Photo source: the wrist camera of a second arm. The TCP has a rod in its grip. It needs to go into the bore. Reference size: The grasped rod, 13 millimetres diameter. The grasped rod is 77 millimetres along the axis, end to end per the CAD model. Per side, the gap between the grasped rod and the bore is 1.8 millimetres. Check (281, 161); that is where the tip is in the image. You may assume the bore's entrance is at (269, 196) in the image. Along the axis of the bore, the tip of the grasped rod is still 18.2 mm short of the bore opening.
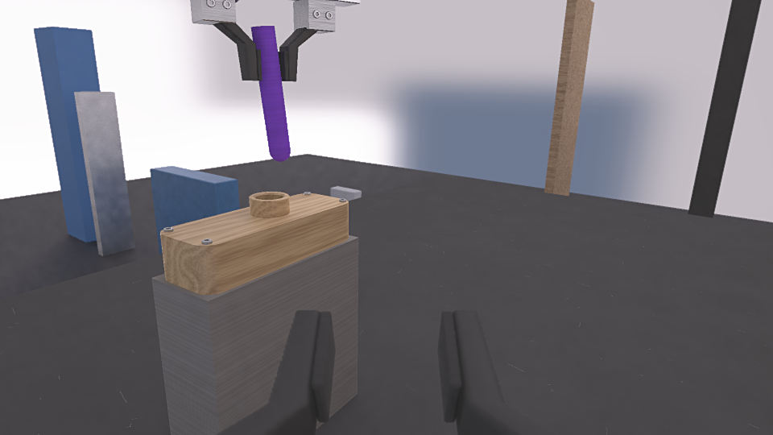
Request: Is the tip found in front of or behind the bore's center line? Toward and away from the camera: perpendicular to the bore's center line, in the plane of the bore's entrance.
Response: Behind
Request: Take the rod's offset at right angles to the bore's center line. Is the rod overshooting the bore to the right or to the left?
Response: right
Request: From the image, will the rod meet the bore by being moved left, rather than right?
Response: Yes
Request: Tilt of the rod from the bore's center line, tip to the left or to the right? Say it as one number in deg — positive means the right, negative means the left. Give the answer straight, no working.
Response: 6
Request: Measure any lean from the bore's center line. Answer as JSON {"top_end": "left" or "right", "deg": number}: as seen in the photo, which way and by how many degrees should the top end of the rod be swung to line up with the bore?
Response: {"top_end": "right", "deg": 6}
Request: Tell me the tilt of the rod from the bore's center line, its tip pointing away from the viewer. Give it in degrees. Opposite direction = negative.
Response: 2
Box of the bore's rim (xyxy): [254, 192, 283, 199]
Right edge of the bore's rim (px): (283, 195)
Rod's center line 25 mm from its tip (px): (275, 120)
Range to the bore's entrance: 29.0 cm
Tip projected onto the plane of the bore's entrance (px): (282, 190)
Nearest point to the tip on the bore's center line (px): (267, 165)
